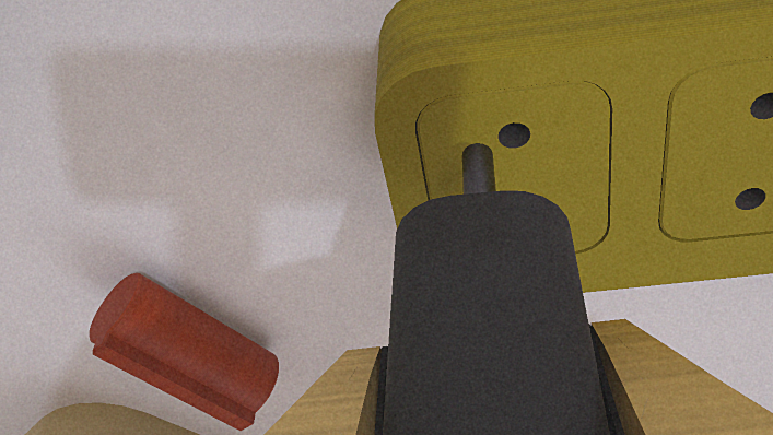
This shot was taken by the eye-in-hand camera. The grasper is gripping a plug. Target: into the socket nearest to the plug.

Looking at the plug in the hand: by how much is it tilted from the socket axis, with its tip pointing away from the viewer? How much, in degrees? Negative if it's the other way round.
0
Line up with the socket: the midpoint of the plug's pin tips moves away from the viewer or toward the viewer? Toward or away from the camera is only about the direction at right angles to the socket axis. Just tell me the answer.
Away
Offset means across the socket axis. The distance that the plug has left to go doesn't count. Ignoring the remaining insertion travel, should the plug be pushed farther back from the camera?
Yes.
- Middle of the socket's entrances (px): (517, 181)
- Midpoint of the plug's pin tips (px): (483, 201)
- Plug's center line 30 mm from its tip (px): (494, 376)
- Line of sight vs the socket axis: 43°
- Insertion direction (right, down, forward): [-0.02, -0.62, 0.79]
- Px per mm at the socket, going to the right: 6.3
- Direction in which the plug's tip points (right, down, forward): [0.01, -0.62, 0.79]
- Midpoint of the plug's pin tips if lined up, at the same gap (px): (522, 211)
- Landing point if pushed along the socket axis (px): (479, 172)
